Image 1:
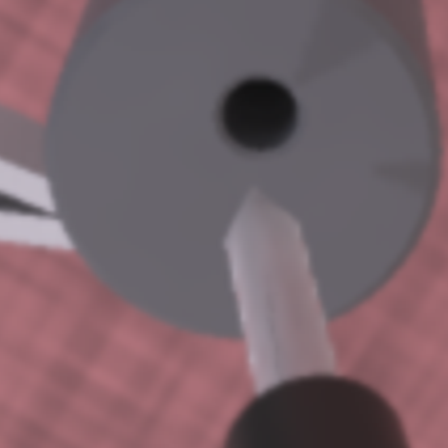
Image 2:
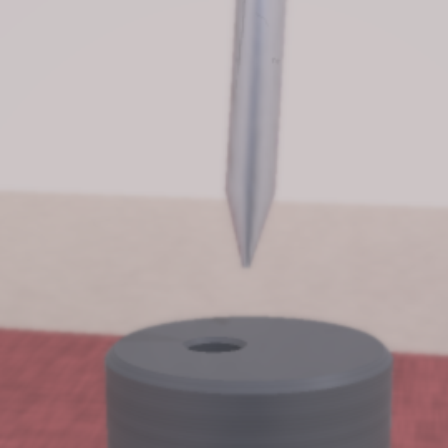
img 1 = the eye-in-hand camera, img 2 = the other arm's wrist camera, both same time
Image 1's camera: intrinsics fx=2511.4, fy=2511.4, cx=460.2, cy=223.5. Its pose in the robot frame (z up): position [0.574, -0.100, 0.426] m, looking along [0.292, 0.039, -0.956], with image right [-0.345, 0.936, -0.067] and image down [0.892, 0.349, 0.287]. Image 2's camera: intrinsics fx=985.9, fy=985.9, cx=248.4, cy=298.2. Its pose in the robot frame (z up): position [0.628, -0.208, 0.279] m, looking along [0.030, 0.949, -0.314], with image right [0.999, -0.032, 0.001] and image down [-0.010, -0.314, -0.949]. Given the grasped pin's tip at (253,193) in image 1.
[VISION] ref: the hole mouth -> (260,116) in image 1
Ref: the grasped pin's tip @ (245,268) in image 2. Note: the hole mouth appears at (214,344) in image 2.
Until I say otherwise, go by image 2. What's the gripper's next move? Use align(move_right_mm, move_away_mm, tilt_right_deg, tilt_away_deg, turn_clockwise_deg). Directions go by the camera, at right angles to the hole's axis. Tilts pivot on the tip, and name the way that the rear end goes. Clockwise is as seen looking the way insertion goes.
align(-3.4, -0.9, -3, -9, 0)
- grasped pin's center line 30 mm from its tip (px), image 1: (300,392)
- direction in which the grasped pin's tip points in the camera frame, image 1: [-0.17, -0.43, 0.89]
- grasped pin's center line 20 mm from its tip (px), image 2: (256,78)
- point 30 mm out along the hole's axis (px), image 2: (212,55)
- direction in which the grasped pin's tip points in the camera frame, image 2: [-0.06, 1.00, 0.04]
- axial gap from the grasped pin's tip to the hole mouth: 8.1 mm
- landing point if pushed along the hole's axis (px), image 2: (246,342)
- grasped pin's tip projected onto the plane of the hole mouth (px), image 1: (256,159)
